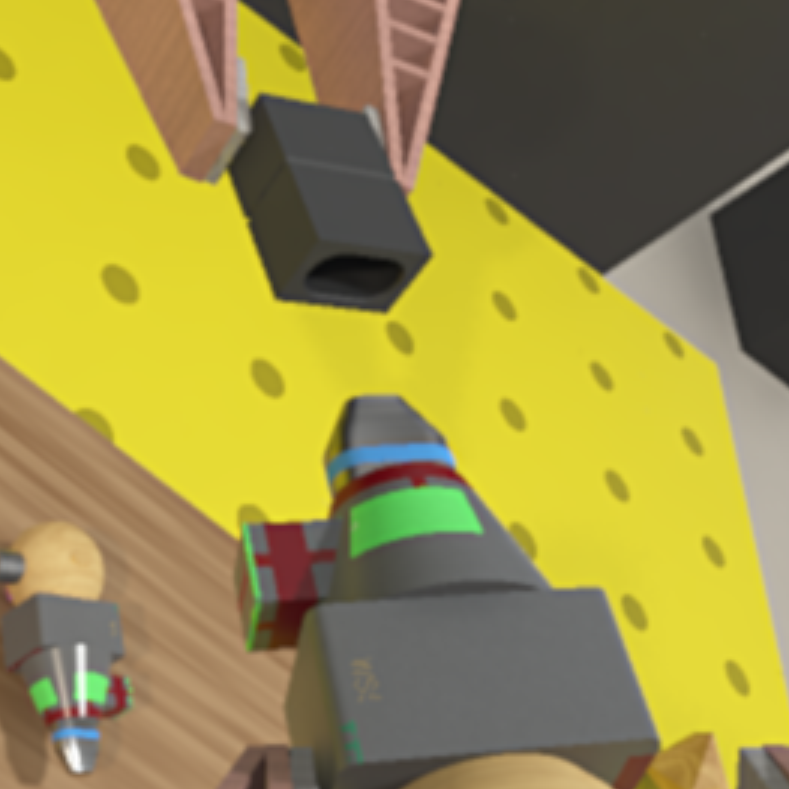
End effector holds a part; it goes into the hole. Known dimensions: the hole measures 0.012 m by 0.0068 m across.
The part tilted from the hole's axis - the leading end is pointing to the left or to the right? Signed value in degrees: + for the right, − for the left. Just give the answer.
5

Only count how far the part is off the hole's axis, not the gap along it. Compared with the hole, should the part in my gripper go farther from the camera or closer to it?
It should go farther from the camera.

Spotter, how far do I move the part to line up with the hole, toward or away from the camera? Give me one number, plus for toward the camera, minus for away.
-19 mm

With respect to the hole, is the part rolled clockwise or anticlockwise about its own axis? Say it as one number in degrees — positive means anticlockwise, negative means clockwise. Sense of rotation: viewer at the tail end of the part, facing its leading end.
21

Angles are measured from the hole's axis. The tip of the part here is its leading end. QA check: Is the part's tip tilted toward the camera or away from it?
The tip is tilted 7° away from the camera.

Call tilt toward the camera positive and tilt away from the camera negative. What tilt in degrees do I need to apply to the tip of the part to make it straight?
+7°

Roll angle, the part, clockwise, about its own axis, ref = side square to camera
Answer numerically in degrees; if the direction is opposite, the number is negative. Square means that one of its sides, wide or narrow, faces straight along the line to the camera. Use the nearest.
19
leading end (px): x=372, y=406
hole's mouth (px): x=354, y=278
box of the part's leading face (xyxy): [340, 394, 404, 418]
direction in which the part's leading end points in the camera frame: [-0.13, -0.71, 0.69]
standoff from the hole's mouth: 27 mm
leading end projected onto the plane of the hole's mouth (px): x=285, y=188
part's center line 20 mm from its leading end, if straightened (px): x=450, y=601
